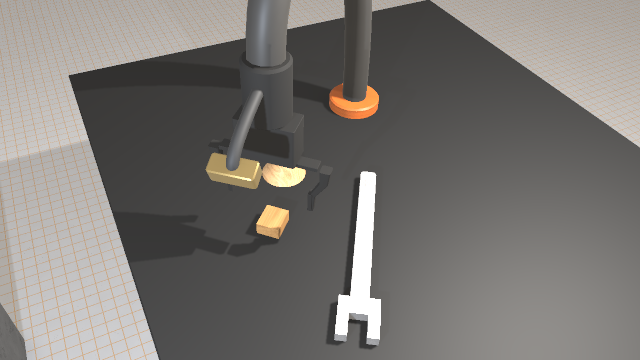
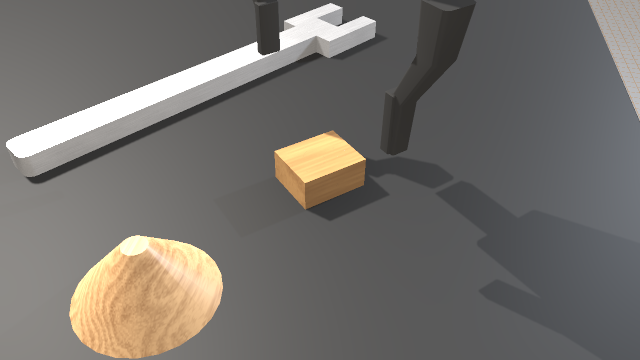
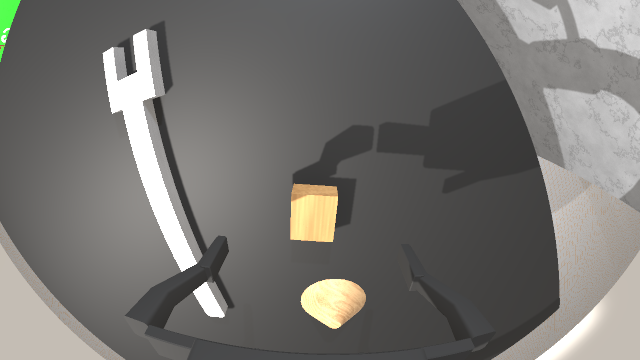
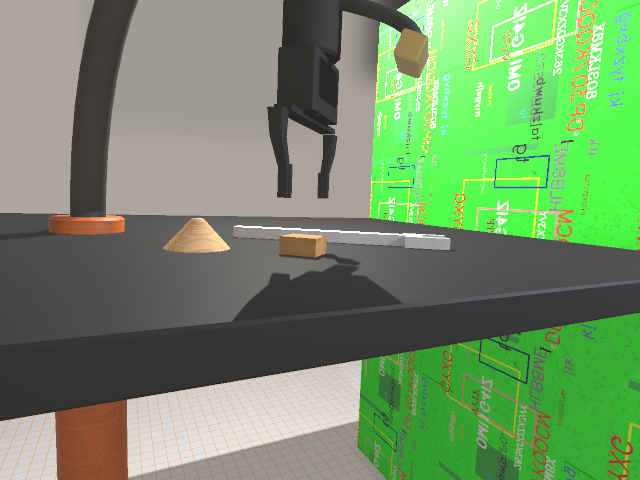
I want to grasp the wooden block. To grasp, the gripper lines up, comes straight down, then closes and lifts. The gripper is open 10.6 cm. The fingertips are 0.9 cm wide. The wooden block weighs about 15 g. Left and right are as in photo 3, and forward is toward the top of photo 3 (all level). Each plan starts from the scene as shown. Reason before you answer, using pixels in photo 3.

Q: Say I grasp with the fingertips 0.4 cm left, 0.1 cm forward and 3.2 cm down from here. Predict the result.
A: Open fingertips: (235, 216) and (381, 223)
Their height above the table: 2.6 cm
Way in: clear.
Between the pads: nothing. They close 0.7 cm short of it.
Answer: The fingers miss it, and close on air.

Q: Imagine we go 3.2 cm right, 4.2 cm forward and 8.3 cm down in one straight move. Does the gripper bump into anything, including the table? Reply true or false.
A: Path of the gripper's tip: (313, 250) to (353, 147)
Height above the table: 5.8 cm to -2.5 cm
After 7.0 cm, a finger hits the table at (267, 160).
Answer: true

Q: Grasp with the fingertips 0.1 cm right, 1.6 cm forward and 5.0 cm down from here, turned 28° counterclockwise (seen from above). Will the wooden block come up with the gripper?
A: Open fingertips: (255, 217) and (381, 162)
Their height above the table: 0.8 cm
Way in: clear.
The fingers overlap it by 1.0 cm from their tips.
They only catch its edge, so the first finger pushes it aside.
Answer: No

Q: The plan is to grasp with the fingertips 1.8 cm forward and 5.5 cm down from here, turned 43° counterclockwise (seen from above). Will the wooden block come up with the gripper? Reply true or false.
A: Open fingertips: (265, 224) and (369, 144)
Their height above the table: 0.3 cm
Way in: clear.
The fingers overlap it by 1.6 cm from their tips.
They meet a corner or a slope.
That's too steep for friction to hold.
Answer: false

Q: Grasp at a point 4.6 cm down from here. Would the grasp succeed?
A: Open fingertips: (246, 209) and (382, 215)
Their height above the table: 1.2 cm
Way in: clear.
The fingers overlap it by 0.7 cm from their tips.
Width at the pads: 3.2 cm
Once gripped, the pads press on it head-on.
Weight: about 15 g
Center of mass: (313, 213), 0.1 cm horizontally from the middle of where it's gripped
The pads can hold that.
Answer: Yes

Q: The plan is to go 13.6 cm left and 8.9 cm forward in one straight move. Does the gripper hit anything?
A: Path of the gripper's tip: (313, 250) to (101, 116)
Height above the table: 5.8 cm to 5.8 cm
Nothing is in the way.
Answer: No
